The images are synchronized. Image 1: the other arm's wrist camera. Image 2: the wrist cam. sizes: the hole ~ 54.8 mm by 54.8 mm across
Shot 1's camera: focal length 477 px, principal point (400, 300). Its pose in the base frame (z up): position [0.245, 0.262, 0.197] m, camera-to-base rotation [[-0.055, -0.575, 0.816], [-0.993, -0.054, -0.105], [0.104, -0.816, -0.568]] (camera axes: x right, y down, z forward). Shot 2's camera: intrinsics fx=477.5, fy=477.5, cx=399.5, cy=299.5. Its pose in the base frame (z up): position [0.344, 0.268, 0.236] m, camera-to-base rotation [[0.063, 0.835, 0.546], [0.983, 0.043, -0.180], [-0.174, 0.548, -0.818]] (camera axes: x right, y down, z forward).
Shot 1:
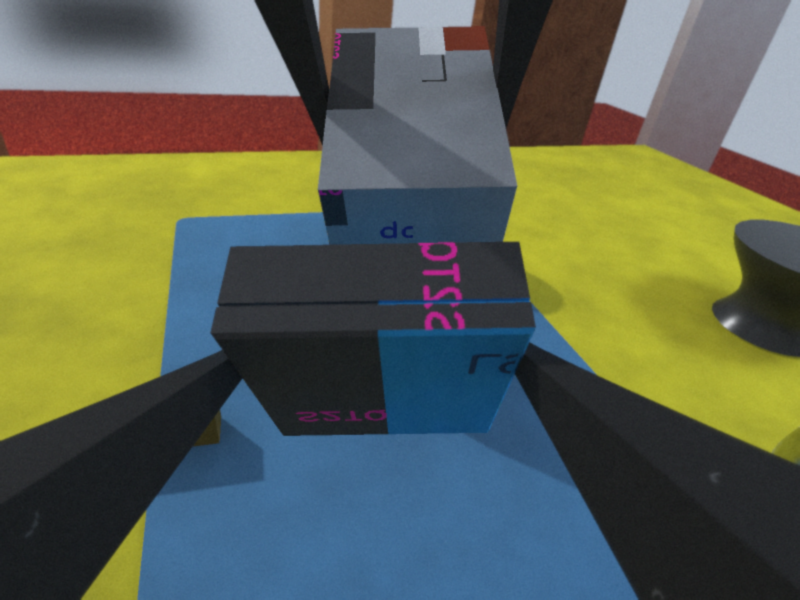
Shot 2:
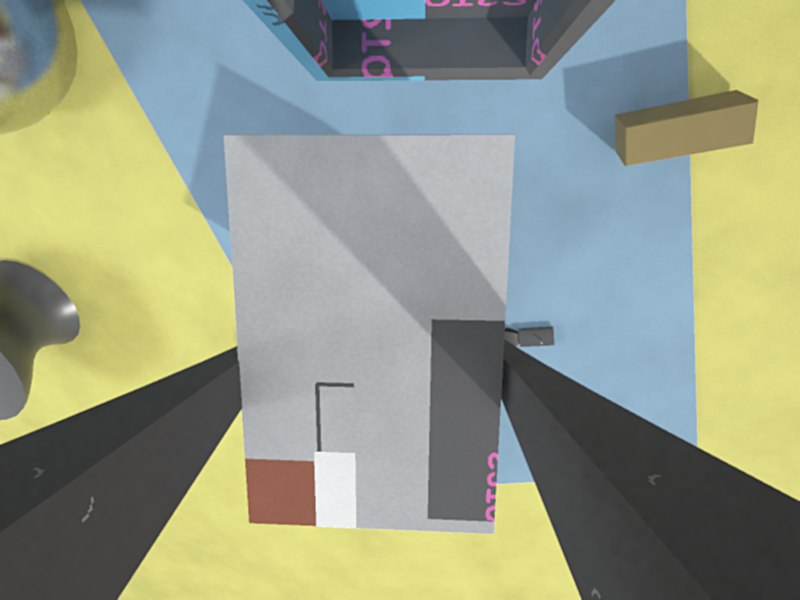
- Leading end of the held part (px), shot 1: (415, 251)

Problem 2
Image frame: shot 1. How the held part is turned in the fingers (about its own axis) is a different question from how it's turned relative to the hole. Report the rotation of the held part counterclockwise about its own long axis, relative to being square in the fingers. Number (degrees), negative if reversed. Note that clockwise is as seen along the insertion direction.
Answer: 3

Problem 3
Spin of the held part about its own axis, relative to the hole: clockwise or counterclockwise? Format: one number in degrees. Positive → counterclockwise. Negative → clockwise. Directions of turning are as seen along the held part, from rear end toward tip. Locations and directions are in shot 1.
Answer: 0
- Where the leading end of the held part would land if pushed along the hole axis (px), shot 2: (380, 42)

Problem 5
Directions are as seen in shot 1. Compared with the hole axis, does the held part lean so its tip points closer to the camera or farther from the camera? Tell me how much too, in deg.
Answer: 0°
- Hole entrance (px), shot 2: (427, 44)
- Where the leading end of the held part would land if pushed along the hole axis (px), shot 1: (418, 314)
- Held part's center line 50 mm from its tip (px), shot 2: (381, 351)
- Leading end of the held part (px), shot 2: (380, 150)
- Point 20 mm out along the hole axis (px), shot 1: (381, 263)
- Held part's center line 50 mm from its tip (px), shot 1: (411, 146)
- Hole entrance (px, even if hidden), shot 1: (381, 318)
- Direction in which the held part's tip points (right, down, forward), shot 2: [0.01, -0.98, -0.20]

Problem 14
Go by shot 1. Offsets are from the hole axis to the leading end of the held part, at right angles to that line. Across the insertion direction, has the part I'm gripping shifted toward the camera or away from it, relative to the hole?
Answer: It has shifted toward the camera.

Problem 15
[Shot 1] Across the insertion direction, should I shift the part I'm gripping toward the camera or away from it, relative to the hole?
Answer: I should shift it away from the camera.
